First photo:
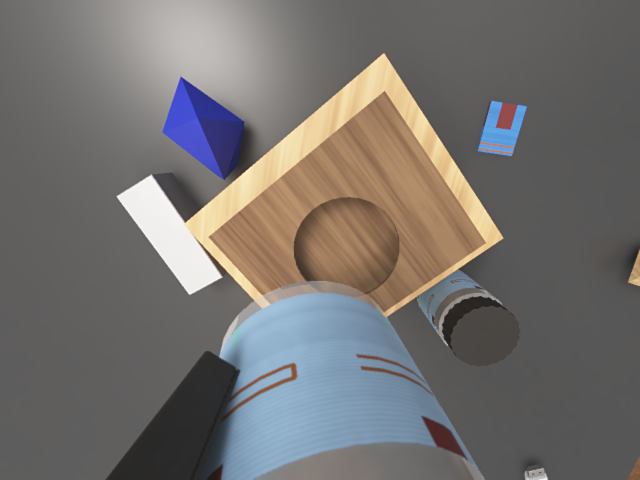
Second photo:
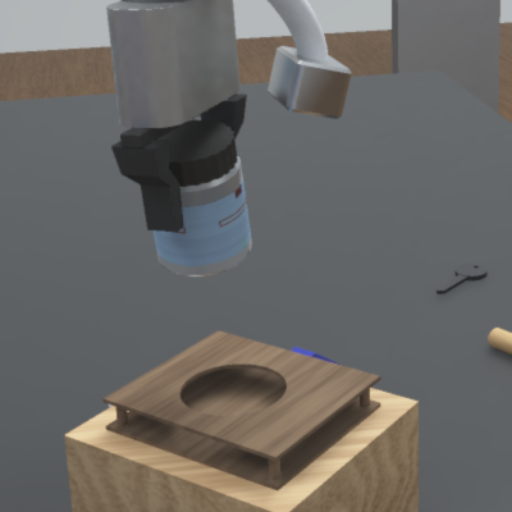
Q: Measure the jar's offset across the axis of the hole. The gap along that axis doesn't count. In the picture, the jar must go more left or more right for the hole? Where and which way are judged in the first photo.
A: More right
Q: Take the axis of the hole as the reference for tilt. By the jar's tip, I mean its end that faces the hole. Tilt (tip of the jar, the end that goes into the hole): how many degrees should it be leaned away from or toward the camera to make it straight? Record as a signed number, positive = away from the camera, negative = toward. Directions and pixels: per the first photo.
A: 7°
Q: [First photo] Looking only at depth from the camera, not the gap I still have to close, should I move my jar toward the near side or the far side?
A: Toward the near side.
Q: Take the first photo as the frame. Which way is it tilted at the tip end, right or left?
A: left
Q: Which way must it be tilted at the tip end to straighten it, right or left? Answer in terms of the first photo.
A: right
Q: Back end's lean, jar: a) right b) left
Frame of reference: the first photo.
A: a
